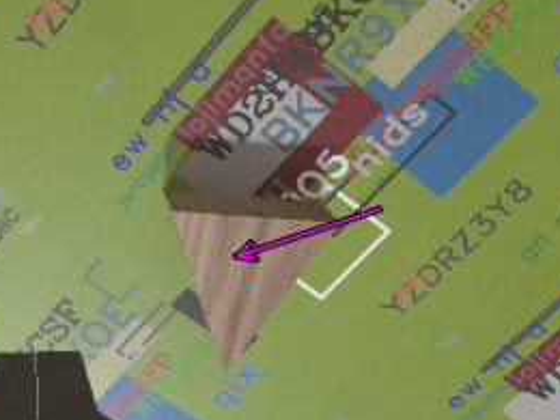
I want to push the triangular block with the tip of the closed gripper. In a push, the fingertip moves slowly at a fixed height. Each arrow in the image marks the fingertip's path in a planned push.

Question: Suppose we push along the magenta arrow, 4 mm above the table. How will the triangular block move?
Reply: It slides, and turns counterclockwise by about 30° (seen from above).
